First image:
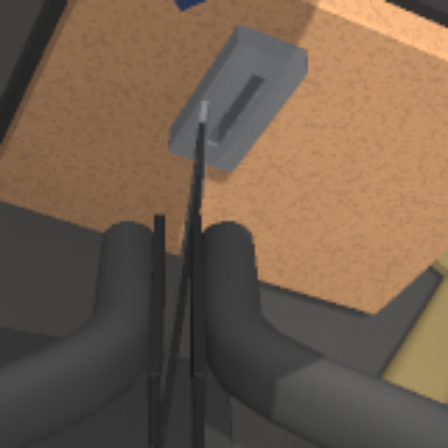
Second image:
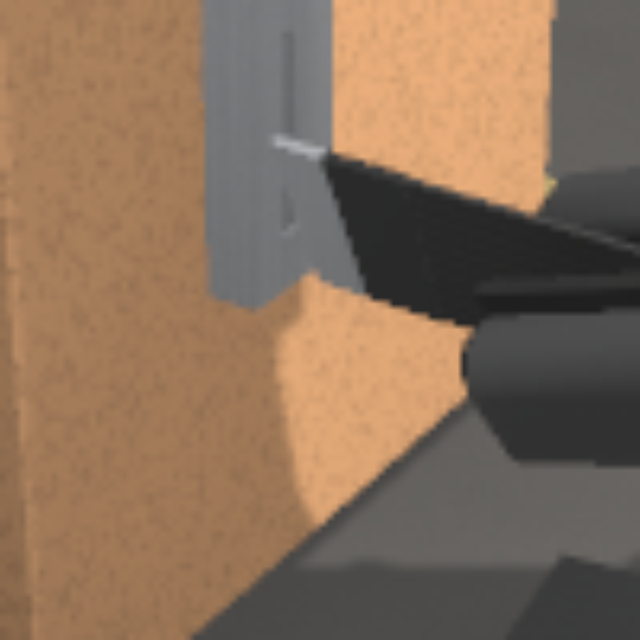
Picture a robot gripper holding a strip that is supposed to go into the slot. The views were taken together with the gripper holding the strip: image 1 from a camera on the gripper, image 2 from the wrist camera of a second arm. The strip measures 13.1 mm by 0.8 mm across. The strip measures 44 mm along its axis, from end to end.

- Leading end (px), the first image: (204,136)
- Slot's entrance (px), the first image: (235,112)
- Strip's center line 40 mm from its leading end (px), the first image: (164,399)
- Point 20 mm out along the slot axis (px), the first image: (233,232)
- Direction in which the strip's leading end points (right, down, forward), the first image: [0.16, -0.73, 0.67]
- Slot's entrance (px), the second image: (293,132)
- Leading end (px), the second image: (298,210)
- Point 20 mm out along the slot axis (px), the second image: (566,201)
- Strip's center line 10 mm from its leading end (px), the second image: (425,251)
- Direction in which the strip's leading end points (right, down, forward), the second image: [-0.75, -0.25, 0.61]
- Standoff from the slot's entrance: 2.0 mm
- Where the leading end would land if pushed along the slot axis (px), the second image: (272,203)
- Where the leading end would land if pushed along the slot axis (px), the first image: (204,125)

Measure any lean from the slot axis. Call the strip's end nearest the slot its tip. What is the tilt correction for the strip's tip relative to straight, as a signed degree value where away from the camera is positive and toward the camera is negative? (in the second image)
-4°

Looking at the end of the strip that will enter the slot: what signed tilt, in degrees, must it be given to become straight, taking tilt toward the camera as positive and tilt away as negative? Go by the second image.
4°

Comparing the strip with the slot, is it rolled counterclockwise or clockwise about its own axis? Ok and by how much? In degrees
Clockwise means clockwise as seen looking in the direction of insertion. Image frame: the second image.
Counterclockwise, 24°

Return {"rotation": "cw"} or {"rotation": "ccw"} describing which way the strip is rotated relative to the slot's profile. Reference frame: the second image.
{"rotation": "ccw"}
